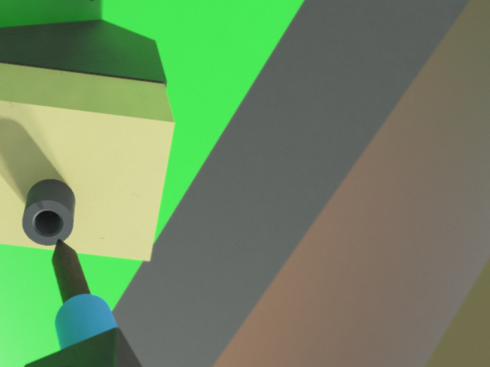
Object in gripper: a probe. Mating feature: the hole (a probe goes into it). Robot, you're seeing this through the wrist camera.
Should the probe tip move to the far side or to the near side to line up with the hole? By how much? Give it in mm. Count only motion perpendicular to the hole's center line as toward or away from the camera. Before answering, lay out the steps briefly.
Leading end at (59, 240), hole at (47, 223)
Gap along the axis ≈ 4.1 mm
Pushed straight in, it lands at (60, 231)
Its miss has a component of 6.3 px to the far side
Scale that way ≈ 3.7 px/mm
Offset = 6.3 / 3.7 = 1.7 mm
So: Near side, 1.7 mm

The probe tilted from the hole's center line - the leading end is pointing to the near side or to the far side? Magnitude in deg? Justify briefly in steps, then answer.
Leading end at (59, 240)
30 mm back along its center line: (81, 313)
If it were straight, that would be at (49, 327)
The difference has a component of 15.1 px to the near side
At about 4.42 px/mm, that's 15.1 / 4.42 = 3.4 mm
Its tail end leans asin(3.4 / 30) = 7° that way, so its leading end points to the far side
So: Far side, 7°
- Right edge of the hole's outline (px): (61, 224)
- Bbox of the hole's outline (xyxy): [34, 211, 61, 235]
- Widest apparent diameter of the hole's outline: 27 px
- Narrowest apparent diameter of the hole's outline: 24 px
